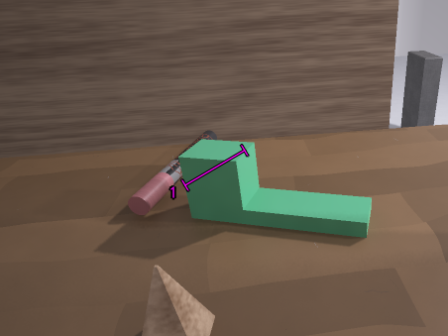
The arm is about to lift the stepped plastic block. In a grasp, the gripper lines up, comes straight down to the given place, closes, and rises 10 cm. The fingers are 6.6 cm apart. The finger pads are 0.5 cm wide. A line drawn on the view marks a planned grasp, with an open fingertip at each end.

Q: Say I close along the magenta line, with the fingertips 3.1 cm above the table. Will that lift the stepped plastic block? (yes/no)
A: yes
